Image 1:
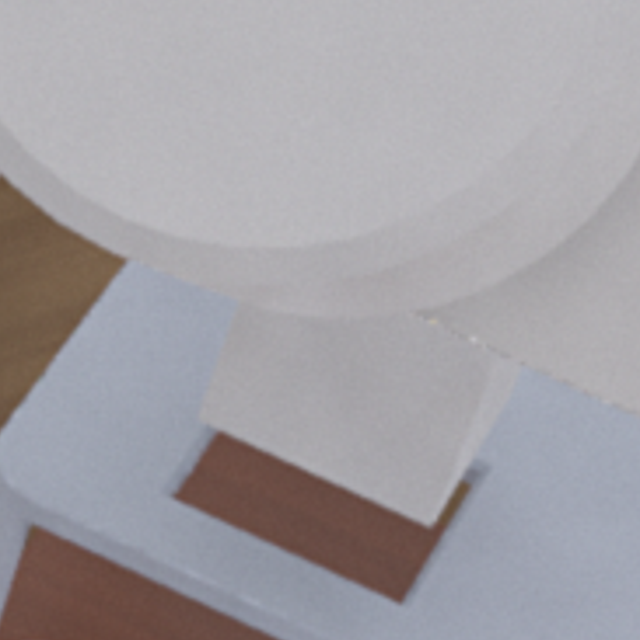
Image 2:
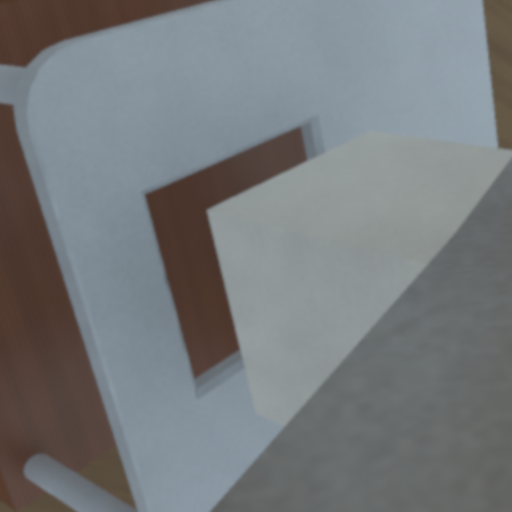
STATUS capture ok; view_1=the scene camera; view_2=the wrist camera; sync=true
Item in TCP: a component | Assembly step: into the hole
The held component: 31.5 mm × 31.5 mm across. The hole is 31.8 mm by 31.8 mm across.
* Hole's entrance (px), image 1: (328, 479)
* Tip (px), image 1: (355, 407)
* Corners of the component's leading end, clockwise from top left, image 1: (283, 292), (510, 395), (430, 527), (196, 419)
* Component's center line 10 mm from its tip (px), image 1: (378, 347)
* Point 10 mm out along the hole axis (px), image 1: (350, 420)
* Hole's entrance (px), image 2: (260, 250)
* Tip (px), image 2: (315, 265)
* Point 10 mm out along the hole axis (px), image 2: (305, 262)
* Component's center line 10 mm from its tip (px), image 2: (365, 279)
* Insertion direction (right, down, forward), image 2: [-0.80, -0.13, 0.59]
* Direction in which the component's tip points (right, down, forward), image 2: [-0.80, -0.13, 0.58]
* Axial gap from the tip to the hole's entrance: 12.2 mm
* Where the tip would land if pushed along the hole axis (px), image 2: (260, 250)
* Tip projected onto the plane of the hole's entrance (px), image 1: (328, 479)
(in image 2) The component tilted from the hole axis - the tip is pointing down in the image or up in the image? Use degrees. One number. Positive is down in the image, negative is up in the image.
0
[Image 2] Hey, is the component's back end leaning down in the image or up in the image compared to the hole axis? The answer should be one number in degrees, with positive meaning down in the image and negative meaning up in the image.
0
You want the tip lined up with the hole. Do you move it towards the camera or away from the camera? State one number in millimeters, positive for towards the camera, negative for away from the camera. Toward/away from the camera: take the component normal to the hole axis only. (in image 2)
0.0
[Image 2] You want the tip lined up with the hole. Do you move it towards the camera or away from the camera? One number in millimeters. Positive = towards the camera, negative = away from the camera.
0.0
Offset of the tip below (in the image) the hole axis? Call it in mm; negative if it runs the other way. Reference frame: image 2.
0.0
